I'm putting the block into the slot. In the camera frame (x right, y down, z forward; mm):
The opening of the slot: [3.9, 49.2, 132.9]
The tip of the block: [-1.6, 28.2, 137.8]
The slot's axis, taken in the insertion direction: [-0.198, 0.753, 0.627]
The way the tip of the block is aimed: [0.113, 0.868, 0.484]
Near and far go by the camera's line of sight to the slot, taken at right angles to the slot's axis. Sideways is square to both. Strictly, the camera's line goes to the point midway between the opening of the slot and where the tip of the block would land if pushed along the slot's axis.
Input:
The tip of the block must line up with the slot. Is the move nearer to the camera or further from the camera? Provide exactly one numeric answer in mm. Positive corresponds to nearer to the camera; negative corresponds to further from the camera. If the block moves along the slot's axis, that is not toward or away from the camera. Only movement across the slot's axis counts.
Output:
14.1
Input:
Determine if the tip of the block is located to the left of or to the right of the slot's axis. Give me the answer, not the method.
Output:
Left
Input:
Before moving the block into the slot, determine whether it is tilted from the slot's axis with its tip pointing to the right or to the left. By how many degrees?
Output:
Right, 20.1 degrees
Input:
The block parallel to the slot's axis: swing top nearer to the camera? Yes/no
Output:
Yes
